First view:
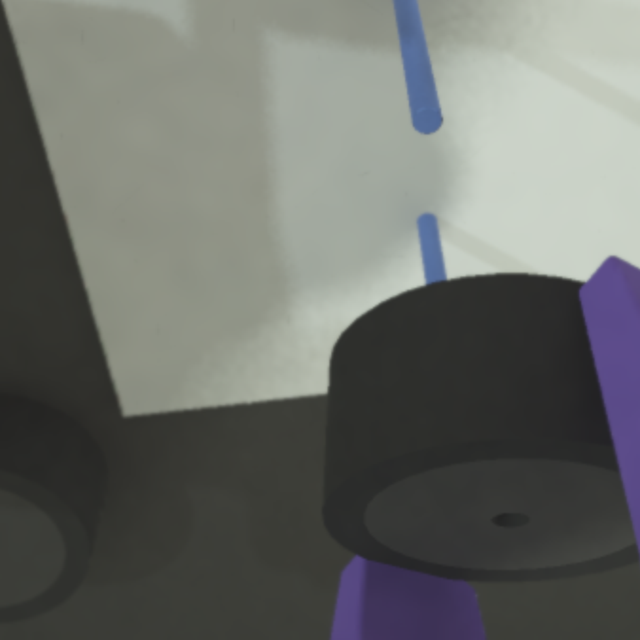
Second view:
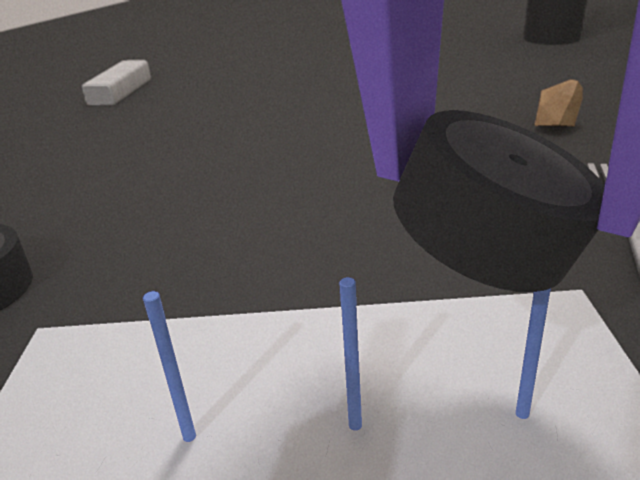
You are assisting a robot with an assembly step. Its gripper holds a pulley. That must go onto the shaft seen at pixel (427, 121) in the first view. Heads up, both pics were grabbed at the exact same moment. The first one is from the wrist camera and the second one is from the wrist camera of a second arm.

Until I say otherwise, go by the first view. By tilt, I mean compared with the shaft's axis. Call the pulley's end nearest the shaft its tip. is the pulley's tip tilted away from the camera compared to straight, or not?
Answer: no

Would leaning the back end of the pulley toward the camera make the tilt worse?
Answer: No

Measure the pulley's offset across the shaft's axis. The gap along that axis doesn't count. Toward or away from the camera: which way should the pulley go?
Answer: Toward the camera

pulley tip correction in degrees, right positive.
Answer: -7

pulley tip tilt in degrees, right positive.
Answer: 7

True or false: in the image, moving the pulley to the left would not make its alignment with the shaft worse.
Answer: True
